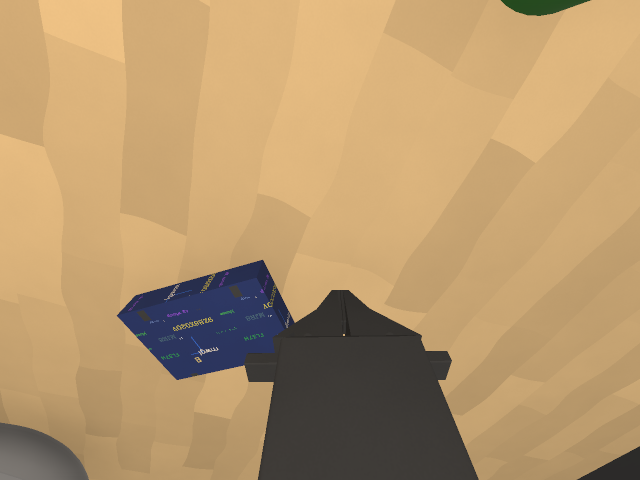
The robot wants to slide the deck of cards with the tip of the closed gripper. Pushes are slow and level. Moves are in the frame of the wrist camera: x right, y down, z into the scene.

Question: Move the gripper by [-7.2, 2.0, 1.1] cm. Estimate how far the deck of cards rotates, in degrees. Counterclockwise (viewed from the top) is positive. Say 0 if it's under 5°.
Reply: 0

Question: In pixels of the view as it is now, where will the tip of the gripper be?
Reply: [230, 322]

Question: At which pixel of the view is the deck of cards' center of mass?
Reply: [216, 324]
